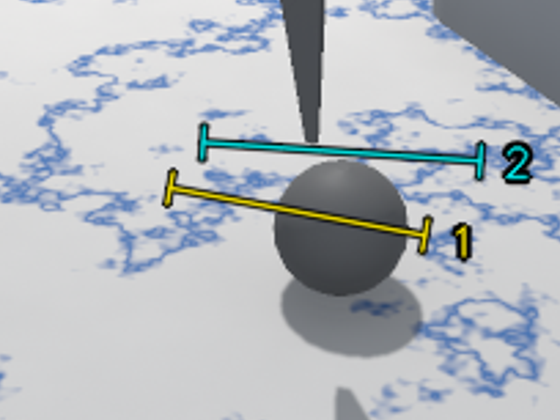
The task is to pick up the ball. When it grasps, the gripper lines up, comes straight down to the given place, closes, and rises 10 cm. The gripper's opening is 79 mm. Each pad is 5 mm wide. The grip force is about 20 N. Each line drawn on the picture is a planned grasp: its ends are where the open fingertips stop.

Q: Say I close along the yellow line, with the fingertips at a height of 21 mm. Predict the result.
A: It's held firmly, and lifts cleanly.
